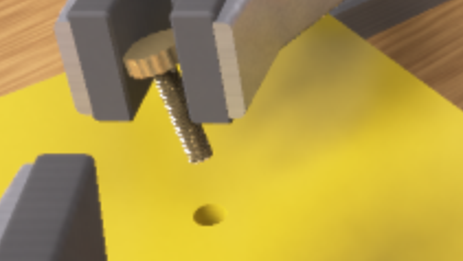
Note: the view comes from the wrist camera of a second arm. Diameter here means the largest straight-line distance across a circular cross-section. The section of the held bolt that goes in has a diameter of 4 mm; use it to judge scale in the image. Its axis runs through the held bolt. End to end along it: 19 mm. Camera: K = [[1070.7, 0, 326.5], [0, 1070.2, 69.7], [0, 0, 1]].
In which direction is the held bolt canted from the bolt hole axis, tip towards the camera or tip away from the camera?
Towards

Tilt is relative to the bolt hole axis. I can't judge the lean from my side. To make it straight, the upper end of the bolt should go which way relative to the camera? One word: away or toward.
toward

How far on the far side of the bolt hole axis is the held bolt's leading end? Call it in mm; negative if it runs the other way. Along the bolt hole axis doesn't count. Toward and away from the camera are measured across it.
2.1

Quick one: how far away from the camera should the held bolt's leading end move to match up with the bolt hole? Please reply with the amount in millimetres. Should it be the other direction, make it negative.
-2.1

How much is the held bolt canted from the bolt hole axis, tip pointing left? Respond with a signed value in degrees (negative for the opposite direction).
-11.0

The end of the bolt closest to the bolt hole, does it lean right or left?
It leans right.

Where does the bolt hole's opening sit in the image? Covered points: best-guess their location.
[209, 214]

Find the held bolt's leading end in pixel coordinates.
[201, 157]

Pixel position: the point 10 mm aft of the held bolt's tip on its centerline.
[177, 100]

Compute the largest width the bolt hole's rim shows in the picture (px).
34

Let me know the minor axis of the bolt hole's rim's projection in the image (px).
22

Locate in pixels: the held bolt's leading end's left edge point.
[189, 162]

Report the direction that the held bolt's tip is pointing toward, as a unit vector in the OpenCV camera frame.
[0.31, 0.87, 0.39]

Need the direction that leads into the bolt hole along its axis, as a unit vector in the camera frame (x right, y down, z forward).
[0.09, 0.83, 0.55]

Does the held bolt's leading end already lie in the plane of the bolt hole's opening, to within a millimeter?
No

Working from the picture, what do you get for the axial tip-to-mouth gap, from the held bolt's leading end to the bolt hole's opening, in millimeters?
9.6

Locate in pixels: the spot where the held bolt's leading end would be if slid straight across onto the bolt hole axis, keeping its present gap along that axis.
[200, 166]
